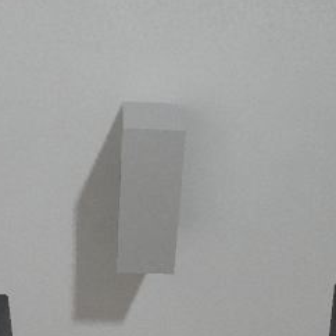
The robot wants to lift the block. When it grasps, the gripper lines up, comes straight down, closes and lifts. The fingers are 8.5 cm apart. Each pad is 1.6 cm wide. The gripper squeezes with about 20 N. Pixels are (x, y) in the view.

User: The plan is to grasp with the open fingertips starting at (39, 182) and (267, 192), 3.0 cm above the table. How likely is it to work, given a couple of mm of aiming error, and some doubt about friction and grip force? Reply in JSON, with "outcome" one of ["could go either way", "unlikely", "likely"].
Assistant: {"outcome": "could go either way"}
